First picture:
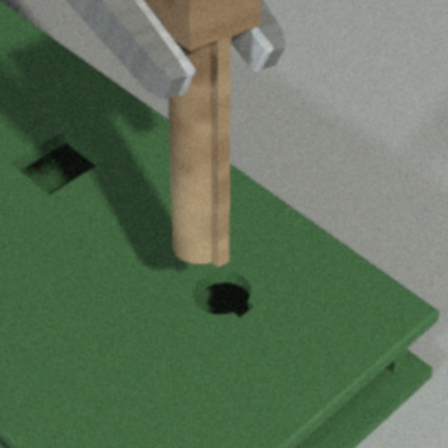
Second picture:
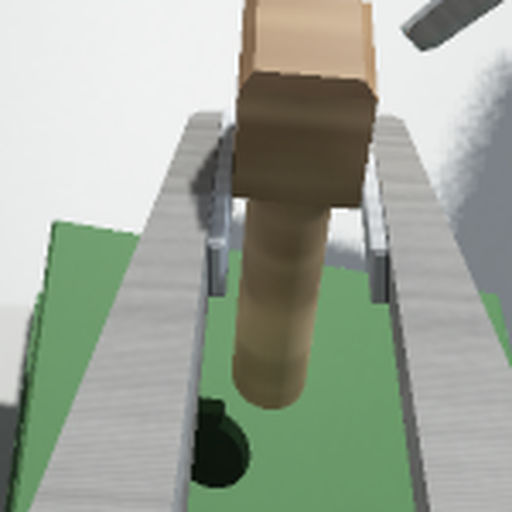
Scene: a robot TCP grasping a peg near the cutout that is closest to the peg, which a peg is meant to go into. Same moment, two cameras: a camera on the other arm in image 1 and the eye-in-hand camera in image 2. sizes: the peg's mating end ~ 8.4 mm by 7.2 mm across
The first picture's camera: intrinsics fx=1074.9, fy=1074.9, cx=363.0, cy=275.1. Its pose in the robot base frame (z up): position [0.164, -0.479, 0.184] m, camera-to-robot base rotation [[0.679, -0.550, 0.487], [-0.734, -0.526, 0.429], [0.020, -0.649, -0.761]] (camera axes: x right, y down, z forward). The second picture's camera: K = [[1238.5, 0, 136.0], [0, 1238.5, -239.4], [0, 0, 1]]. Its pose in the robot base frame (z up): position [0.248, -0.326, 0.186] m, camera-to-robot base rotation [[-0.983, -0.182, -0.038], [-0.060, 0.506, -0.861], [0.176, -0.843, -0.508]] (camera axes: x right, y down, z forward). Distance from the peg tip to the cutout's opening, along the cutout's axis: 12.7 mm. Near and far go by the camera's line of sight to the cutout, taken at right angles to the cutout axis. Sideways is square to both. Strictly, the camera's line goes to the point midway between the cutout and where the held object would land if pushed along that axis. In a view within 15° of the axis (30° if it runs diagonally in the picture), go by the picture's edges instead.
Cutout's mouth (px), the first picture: [222, 292]
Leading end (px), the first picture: [200, 246]
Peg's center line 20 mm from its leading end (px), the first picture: [198, 117]
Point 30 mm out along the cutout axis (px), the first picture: [202, 135]
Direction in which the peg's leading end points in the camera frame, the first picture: [-0.09, 0.76, 0.64]
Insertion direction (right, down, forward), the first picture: [-0.02, 0.65, 0.76]
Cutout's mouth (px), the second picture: [210, 447]
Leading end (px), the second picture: [268, 373]
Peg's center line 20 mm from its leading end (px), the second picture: [283, 247]
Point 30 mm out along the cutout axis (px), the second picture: [280, 259]
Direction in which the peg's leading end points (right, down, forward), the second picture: [-0.01, 0.83, 0.56]
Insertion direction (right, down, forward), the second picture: [-0.18, 0.84, 0.51]
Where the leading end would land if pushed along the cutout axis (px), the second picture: [240, 446]
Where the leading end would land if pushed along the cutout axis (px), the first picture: [208, 306]

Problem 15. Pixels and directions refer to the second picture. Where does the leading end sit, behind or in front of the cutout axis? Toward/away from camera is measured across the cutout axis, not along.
Behind

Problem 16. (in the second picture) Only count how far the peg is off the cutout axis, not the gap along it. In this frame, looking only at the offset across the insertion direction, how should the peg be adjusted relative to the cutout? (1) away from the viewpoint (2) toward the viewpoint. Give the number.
2

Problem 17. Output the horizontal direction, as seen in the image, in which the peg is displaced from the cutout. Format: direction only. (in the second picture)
right

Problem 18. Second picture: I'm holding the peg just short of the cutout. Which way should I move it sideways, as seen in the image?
Left.

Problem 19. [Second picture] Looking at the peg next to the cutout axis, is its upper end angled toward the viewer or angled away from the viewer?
Toward

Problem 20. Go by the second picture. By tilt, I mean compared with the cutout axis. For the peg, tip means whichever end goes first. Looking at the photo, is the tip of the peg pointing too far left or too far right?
It's pointing too far right.

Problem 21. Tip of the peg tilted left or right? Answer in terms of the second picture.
Right

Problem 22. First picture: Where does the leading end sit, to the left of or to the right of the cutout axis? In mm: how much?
Left, 2 mm

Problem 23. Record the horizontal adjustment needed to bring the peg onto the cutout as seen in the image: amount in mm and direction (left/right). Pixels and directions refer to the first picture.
2 mm right
